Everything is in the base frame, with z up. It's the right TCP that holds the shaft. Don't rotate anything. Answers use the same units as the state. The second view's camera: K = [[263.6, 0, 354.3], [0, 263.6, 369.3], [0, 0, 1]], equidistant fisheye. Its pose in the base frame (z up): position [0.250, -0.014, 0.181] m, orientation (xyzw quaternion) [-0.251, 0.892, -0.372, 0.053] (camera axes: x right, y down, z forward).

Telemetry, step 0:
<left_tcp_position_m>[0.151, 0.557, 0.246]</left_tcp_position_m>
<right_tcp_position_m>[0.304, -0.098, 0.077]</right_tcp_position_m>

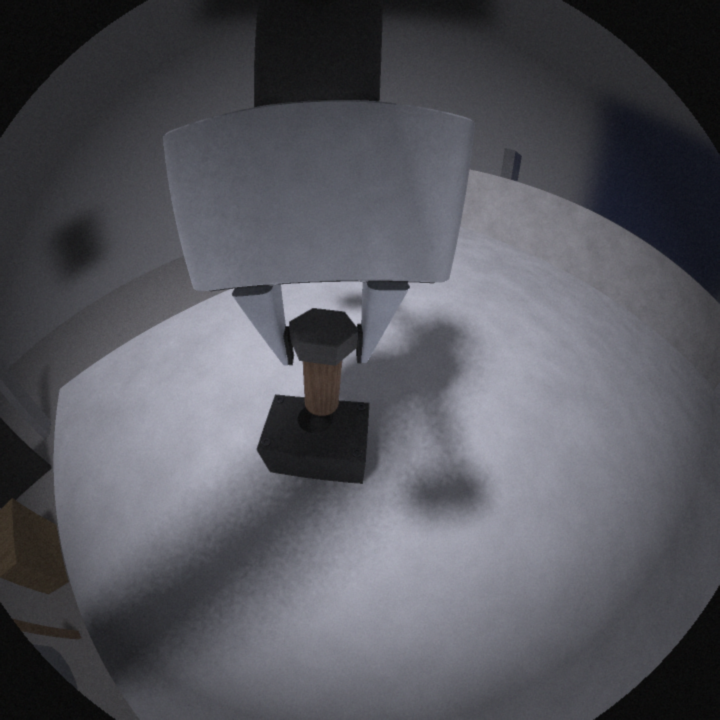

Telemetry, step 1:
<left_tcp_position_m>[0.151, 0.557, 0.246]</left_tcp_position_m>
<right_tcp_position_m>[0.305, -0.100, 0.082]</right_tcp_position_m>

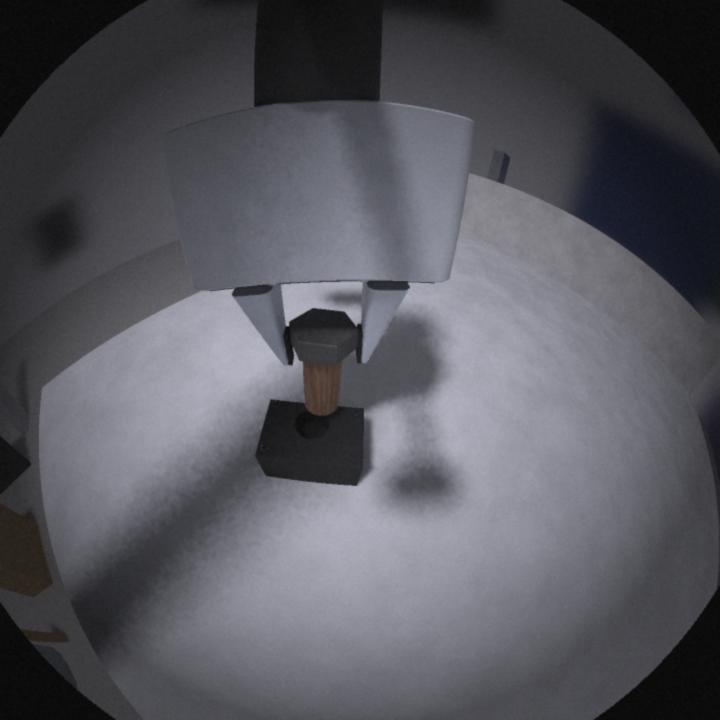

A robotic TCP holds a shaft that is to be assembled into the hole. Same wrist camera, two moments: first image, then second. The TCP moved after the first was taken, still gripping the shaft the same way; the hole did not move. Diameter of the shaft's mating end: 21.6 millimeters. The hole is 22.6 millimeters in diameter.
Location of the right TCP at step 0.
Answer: [0.304, -0.098, 0.077]
